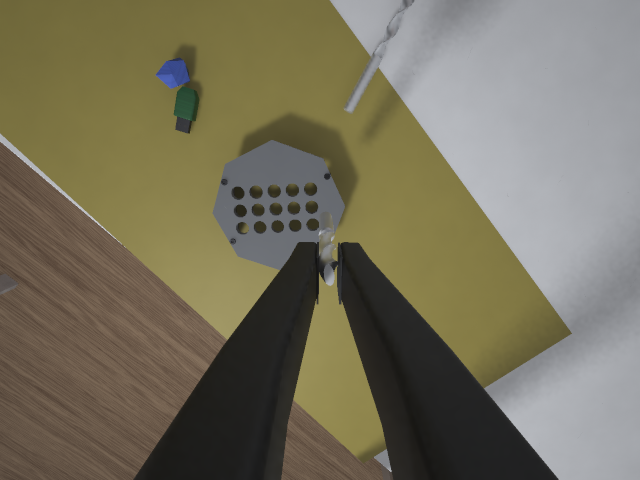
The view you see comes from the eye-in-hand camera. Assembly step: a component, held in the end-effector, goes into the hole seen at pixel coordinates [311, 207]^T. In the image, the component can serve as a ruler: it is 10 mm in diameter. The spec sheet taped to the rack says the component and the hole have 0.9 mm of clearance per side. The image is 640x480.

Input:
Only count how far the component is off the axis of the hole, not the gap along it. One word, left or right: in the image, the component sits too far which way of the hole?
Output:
right
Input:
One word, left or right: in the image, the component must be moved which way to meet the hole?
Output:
left
